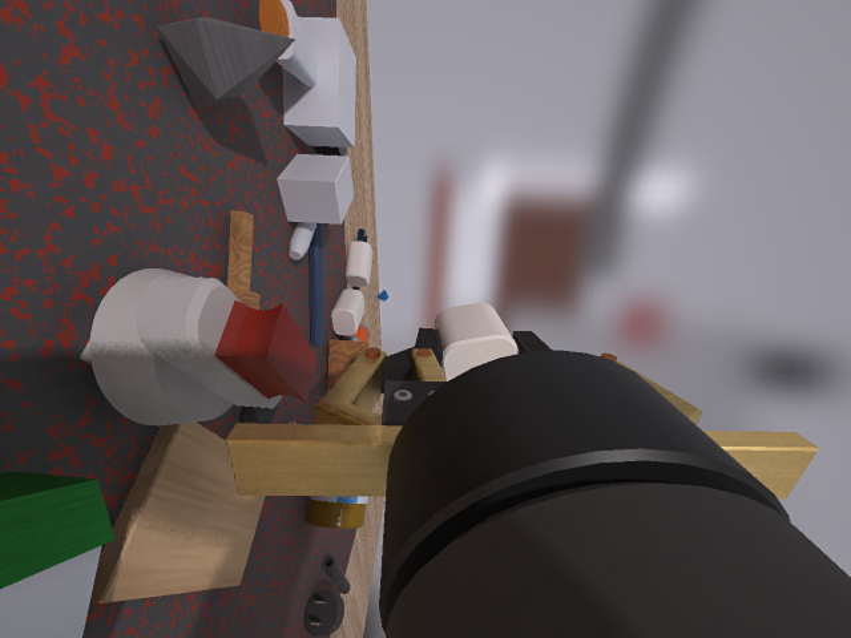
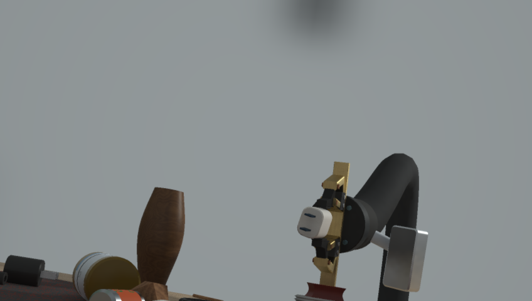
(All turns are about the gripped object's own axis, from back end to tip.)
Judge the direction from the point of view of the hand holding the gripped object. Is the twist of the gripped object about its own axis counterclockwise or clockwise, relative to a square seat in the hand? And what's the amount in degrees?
12° counterclockwise
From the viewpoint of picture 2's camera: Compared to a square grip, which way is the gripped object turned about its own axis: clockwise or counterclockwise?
Clockwise
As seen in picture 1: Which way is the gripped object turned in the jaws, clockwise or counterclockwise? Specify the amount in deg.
12° counterclockwise
